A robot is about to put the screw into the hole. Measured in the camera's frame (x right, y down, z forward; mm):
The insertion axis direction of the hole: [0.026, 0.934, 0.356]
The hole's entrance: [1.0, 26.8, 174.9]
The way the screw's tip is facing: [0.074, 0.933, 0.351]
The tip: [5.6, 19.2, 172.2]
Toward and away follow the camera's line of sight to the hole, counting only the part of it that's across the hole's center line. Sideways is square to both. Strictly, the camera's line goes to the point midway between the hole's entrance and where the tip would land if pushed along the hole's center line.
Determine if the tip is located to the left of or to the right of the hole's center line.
Right

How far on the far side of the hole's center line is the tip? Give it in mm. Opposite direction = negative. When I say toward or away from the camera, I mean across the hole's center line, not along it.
0.2

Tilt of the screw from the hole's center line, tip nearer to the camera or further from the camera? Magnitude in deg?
0°

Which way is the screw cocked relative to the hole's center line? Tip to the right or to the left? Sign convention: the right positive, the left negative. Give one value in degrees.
3
